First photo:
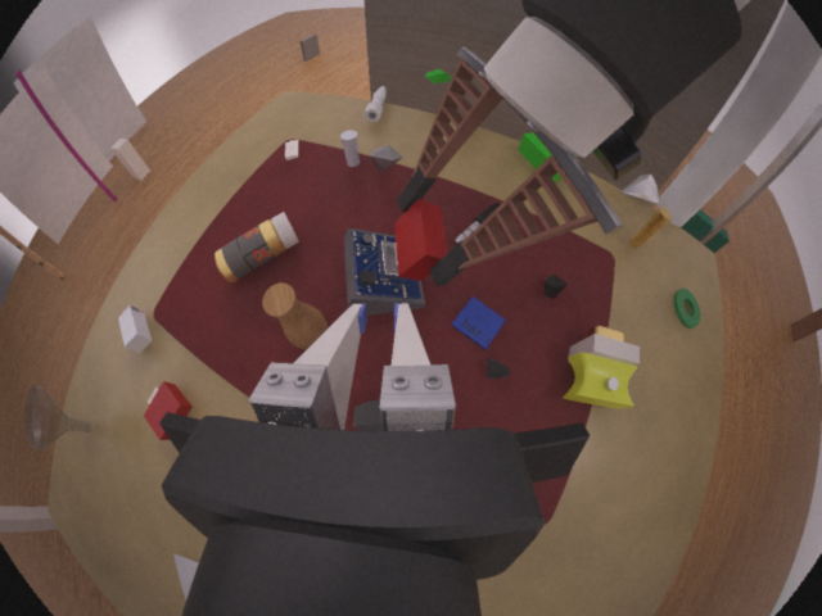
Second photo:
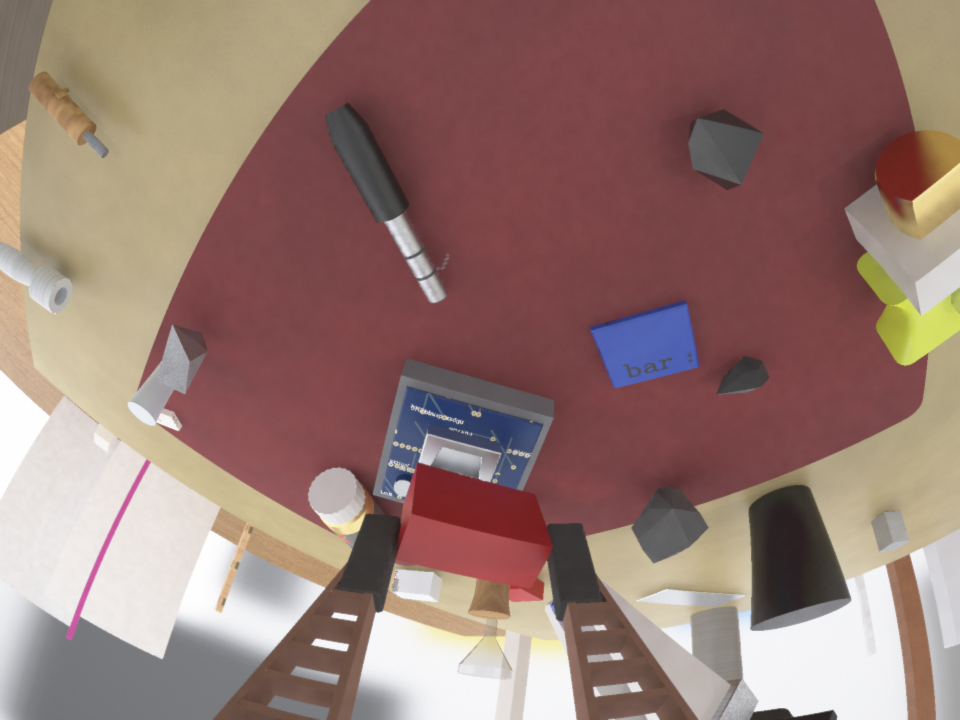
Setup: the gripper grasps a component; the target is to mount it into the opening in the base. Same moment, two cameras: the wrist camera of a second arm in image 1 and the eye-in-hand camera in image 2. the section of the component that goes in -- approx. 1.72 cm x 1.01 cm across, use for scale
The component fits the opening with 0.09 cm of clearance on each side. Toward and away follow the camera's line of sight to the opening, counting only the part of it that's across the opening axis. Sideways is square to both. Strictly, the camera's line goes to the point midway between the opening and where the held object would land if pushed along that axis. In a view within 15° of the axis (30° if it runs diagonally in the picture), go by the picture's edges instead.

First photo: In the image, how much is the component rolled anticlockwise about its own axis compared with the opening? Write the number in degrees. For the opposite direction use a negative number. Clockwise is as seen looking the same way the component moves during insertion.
-3
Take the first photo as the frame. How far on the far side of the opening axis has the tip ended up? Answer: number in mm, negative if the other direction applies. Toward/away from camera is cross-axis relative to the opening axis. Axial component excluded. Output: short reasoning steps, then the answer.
The first photo: tip at (401, 256), opening at (395, 258)
The second photo: tip at (468, 489), opening at (457, 466)
Let g be the gap along the axis, d the offset away from the first photo's camera, and s the offset to the right in the first photo
s ≈ 2.1 mm
In the first photo it looks 3.4 mm out along the axis: 0.67 g + 0.74 d - 0.01 s = 3.4
In the second photo it looks 7.4 mm out along the axis: 0.55 g - 0.66 d - 0.52 s = 7.4
Solving: g = 10.1 mm, d = -4.5 mm
So: -4.5
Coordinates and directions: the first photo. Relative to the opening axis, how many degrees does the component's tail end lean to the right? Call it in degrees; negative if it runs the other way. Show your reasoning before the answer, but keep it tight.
Tip at (401, 256)
30 mm back along its center line: (428, 233)
If it were straight, that would be at (424, 230)
The difference has a component of 5.2 px to the right
At about 1.69 px/mm, that's 5.2 / 1.69 = 3.1 mm
Its tail end leans asin(3.1 / 30) = 6° that way, so its tip points to the left
So: 6
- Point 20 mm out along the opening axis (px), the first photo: (409, 242)
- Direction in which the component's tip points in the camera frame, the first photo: [-0.56, 0.35, 0.75]
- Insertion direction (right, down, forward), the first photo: [-0.48, 0.40, 0.78]
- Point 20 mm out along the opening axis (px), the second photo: (454, 500)
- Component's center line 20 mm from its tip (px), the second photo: (471, 523)
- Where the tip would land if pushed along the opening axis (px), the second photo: (469, 472)
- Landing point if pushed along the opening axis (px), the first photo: (395, 263)
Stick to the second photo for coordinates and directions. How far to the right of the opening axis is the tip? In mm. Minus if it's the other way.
4.3
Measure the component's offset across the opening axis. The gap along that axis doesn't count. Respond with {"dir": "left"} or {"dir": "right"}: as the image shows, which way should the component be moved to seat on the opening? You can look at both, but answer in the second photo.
{"dir": "left"}
